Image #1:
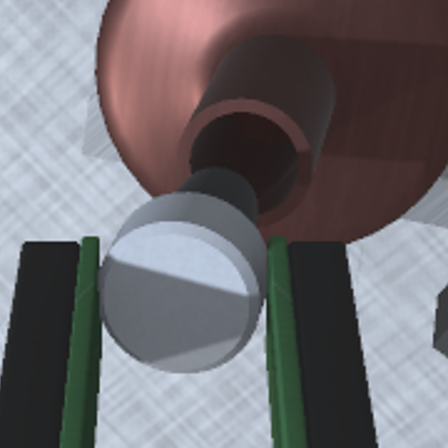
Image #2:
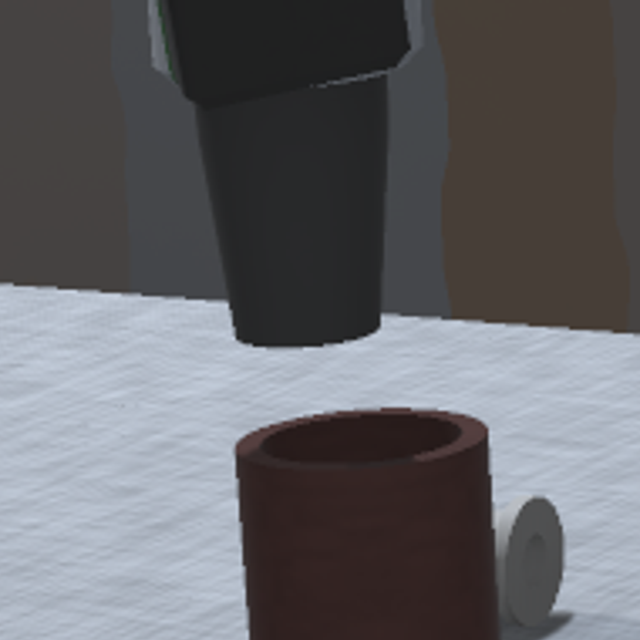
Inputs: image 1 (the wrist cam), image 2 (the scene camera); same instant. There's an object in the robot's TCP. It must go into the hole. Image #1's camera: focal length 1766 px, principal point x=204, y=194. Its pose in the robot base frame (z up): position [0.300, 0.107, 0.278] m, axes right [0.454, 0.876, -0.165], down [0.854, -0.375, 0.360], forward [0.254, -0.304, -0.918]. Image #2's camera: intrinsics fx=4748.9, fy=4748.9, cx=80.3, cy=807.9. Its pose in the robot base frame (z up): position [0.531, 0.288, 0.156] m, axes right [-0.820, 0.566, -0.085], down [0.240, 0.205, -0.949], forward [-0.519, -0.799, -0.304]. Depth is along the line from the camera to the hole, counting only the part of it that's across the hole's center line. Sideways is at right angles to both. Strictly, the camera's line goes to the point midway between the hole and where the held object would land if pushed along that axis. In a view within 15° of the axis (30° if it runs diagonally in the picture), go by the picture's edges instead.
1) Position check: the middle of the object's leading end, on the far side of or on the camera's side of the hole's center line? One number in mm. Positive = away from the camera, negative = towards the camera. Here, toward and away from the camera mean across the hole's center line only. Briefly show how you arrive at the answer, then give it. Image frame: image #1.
Image #1: tip at x=217, y=205, hole at x=244, y=164
Image #2: tip at x=307, y=331, hole at x=361, y=438
Let g be the gap along the axis, d the offset away from image #1's camera, and s the offset to the right in image #1
s ≈ -1.0 mm
In image #1 it looks 5.5 mm out along the axis: 0.37 g + 0.93 d + 0.01 s = 5.5
In image #2 it looks 7.1 mm out along the axis: 0.97 g + 0.05 d - 0.23 s = 7.1
Solving: g = 6.9 mm, d = 3.2 mm
So: 3.2
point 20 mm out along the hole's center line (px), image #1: x=217, y=228
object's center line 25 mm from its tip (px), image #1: x=179, y=294
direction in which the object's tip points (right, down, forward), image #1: [0.16, -0.36, 0.92]
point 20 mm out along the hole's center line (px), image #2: x=339, y=129
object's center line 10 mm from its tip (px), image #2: x=296, y=177
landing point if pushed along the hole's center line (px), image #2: x=315, y=436
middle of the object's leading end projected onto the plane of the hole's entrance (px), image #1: x=226, y=184

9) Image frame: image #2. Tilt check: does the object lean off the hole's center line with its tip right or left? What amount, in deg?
0°

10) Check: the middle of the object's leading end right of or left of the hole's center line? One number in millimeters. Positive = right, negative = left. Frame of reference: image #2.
-2.9

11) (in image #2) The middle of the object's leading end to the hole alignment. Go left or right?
right
